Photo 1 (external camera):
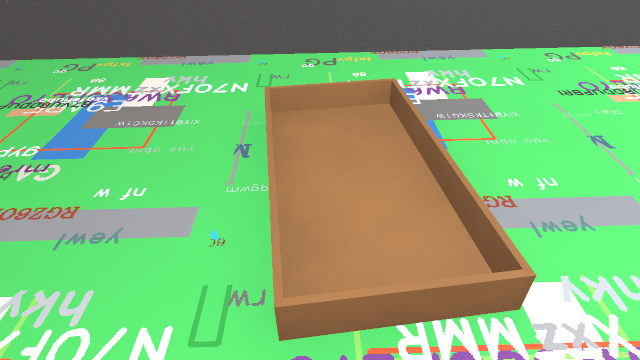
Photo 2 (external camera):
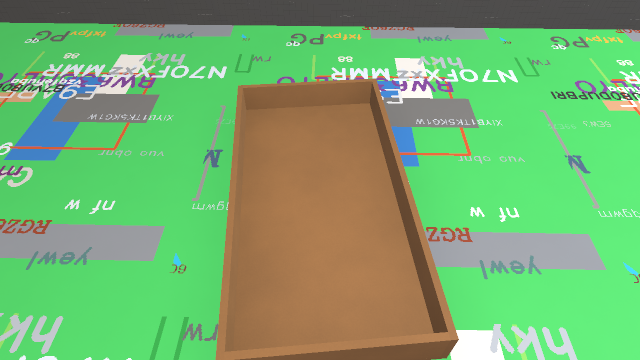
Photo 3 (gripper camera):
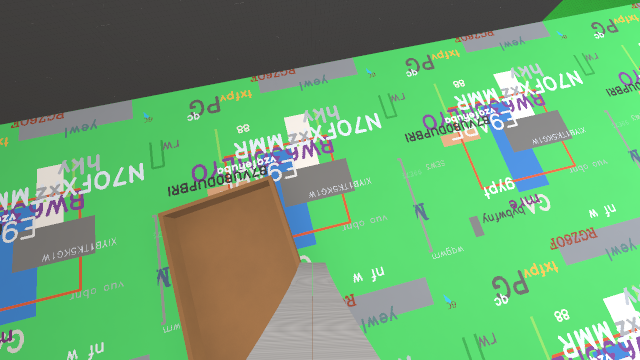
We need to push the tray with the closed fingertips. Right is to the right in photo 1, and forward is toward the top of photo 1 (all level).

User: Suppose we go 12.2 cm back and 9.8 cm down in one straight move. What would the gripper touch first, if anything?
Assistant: Nothing
